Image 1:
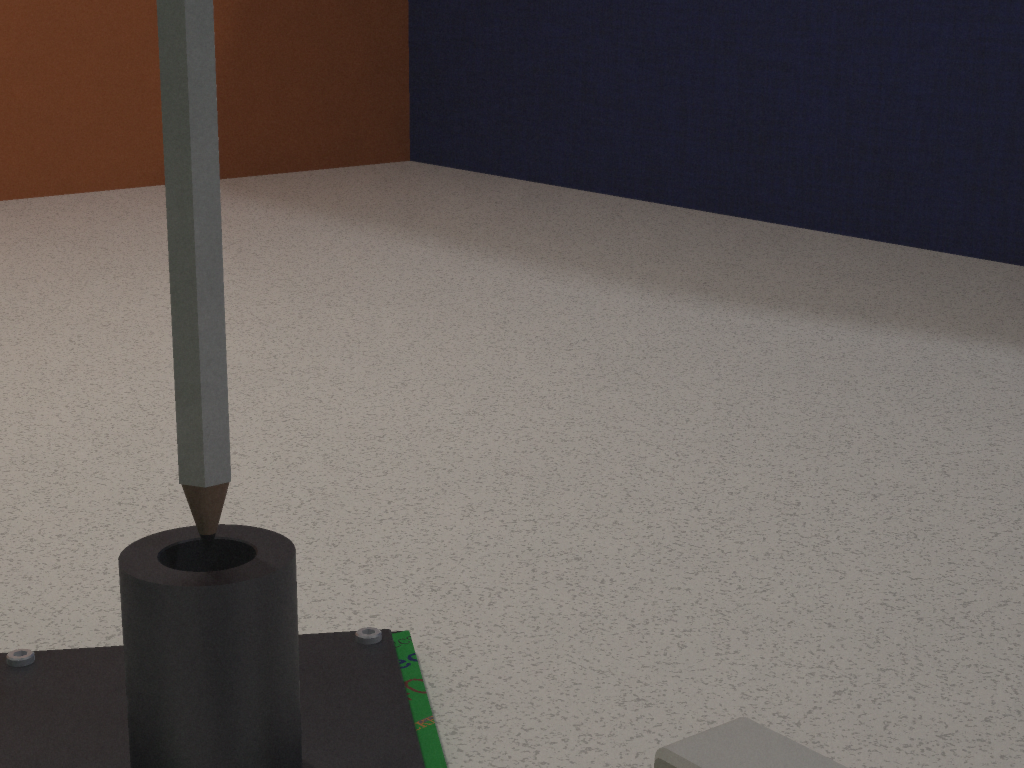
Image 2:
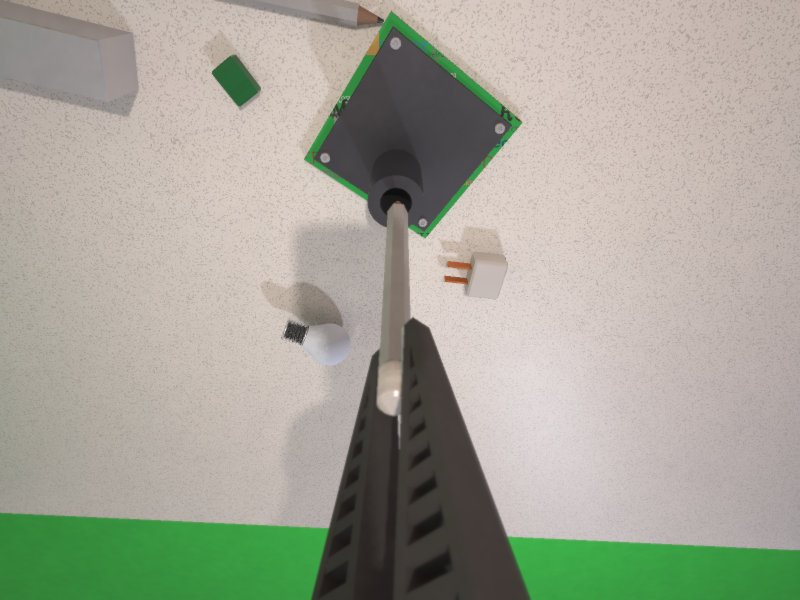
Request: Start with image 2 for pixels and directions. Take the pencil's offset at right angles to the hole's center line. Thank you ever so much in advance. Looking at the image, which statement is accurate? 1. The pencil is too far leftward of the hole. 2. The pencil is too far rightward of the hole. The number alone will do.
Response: 2
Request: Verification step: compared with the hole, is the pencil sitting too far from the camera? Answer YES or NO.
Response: NO
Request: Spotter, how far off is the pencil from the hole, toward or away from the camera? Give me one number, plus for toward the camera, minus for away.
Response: +1 mm
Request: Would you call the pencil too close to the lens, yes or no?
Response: Yes
